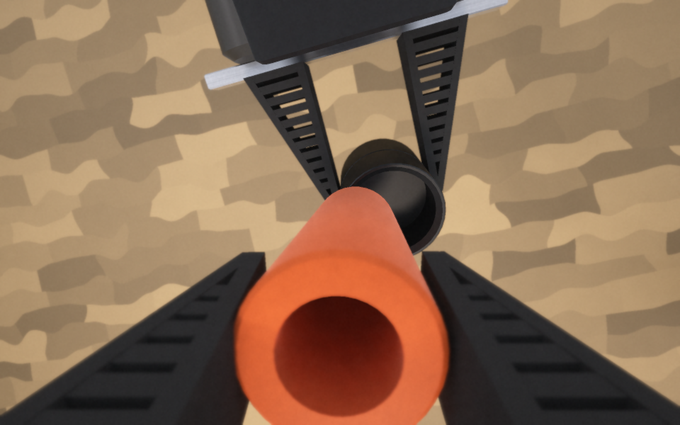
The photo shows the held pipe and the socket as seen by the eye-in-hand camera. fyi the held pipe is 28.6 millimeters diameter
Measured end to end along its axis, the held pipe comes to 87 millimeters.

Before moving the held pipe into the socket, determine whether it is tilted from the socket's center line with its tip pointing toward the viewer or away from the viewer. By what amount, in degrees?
away, 14°
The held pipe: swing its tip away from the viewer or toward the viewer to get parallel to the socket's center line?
toward
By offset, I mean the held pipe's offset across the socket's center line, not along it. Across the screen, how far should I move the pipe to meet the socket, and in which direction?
14.3 mm to the right
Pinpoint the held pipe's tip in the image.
[355, 226]
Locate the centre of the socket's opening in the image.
[392, 214]
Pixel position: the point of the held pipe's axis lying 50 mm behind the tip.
[349, 269]
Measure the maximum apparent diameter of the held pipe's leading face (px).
79 px
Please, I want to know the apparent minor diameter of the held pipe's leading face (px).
77 px
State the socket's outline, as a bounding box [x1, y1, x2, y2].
[349, 172, 437, 253]
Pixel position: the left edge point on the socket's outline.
[349, 223]
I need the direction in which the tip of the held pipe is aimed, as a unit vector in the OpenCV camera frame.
[0.07, -0.16, 0.99]
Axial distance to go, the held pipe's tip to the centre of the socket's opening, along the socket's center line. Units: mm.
5.1 mm
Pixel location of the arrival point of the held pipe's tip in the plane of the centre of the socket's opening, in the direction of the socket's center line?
[354, 220]
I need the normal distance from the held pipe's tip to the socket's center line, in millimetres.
14.3 mm
